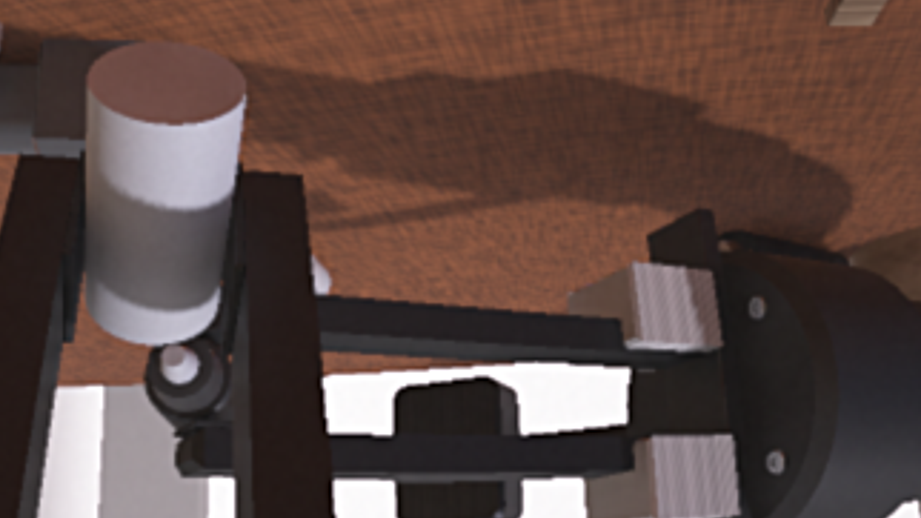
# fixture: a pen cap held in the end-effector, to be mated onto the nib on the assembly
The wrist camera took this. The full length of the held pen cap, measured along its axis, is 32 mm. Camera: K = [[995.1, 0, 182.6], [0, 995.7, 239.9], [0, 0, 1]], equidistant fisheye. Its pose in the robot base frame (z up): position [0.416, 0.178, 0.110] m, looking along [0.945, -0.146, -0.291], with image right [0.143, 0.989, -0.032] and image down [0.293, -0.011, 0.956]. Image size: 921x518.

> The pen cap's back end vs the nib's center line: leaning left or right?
Right
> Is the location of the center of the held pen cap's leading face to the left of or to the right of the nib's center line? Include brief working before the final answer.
Leading end at [151, 297], nib at [173, 355]
Gap along the axis ≈ 30.2 mm
Pushed straight on, it lands at [184, 352]
Its miss has a component of 11.3 px right
Scale that way ≈ 6.41 px/mm
Offset = 11.3 / 6.41 = 1.8 mm
Final answer: Right
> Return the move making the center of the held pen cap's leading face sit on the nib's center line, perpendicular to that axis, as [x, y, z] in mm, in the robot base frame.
[0.0, -1.7, 0.6]
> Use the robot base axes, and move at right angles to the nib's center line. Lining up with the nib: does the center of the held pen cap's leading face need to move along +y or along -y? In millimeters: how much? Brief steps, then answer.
Move right ≈ -1.8 mm, along [0.00, 1.00, -0.04]
Move toward the bottom of the picture ≈ 0.5 mm, along [-0.04, 0.04, 1.00]
y: -1.8 × 1.0 + 0.5 × 0.04 = -1.8 mm
Final answer: 1.8 mm -y
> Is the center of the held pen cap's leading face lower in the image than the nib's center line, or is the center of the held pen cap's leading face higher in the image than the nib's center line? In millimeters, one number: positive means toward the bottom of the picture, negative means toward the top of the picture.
-0.5
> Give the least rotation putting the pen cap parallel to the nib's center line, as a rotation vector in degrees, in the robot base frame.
[0, 30, 11]
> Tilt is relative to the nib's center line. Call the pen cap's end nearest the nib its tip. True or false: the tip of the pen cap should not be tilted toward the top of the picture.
False
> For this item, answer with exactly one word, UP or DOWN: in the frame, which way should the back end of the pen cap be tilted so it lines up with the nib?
DOWN
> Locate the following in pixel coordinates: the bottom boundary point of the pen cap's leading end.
[152, 346]
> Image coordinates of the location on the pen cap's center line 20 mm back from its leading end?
[160, 169]
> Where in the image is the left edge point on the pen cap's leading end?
[85, 290]
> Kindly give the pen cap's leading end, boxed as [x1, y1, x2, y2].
[84, 252, 217, 346]
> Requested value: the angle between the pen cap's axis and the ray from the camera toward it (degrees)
46
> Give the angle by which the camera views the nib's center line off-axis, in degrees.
16
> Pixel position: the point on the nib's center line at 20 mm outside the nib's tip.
[151, 322]
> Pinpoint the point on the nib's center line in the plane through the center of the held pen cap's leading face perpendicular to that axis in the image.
[137, 301]
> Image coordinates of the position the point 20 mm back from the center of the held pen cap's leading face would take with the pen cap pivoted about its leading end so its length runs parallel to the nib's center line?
[119, 244]
